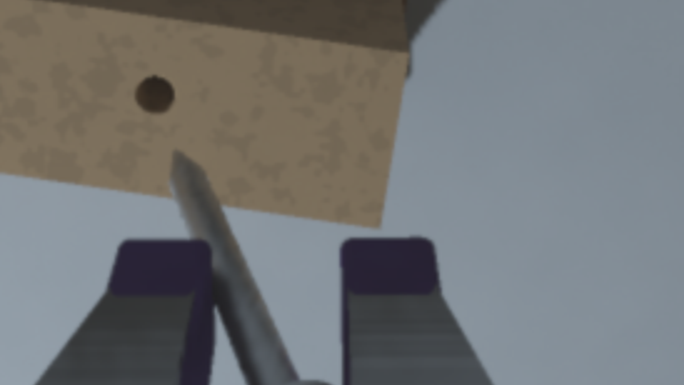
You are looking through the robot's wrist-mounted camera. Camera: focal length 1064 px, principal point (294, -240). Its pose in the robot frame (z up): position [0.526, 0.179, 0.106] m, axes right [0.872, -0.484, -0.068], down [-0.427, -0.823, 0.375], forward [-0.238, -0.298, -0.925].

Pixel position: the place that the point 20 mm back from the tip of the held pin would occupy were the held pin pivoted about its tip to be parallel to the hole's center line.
(144, 260)

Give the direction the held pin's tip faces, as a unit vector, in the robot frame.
[-0.43, 0.01, -0.90]

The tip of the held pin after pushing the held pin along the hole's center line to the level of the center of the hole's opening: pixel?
(197, 74)

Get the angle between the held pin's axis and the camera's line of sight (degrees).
32

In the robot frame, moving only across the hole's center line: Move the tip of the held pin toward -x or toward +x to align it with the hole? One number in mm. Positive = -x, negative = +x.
6.4

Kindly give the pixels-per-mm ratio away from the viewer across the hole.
6.8

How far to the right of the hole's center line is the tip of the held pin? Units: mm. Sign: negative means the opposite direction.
4.6

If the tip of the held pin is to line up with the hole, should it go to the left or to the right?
left

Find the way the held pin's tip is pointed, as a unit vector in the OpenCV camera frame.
[-0.32, -0.16, 0.93]

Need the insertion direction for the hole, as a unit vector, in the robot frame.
[-0.12, -0.17, -0.98]

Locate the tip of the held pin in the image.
(175, 151)

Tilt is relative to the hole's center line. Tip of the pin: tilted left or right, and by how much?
Left by 20°

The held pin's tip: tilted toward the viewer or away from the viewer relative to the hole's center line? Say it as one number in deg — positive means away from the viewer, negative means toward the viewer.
7

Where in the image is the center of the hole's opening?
(155, 94)

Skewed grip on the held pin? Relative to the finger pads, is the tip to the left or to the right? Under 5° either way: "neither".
left

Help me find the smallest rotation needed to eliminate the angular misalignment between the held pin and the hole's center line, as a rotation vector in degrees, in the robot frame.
[-9, -18, 4]

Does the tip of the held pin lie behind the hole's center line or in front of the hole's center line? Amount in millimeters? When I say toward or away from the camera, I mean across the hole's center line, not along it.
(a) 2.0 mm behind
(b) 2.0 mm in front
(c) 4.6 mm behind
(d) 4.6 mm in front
d

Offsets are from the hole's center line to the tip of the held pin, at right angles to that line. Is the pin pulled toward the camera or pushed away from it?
pulled

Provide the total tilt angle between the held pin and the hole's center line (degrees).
21
